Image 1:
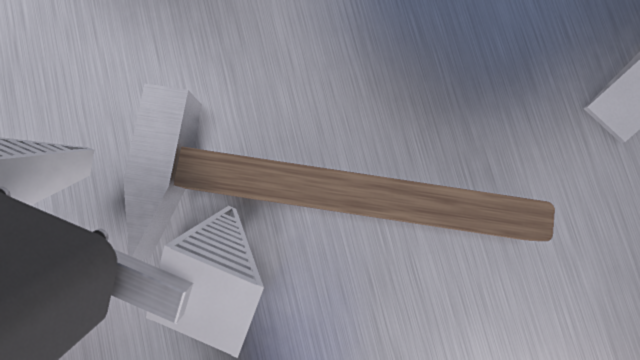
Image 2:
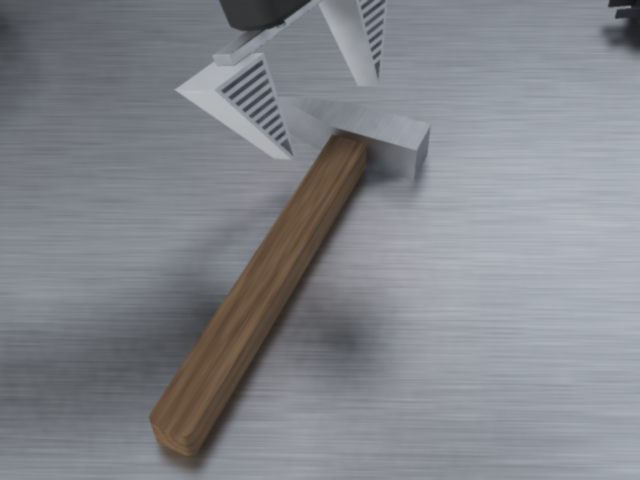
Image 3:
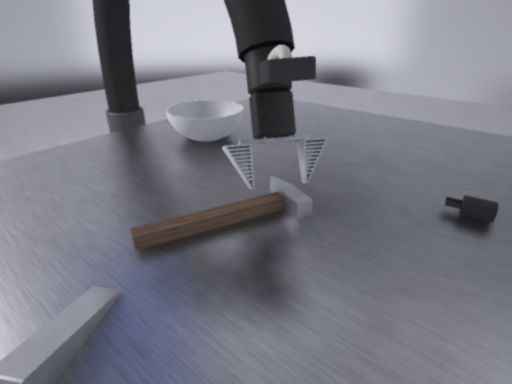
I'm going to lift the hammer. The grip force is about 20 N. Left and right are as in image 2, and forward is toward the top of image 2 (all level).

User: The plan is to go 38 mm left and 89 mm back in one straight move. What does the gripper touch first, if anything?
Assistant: The hammer
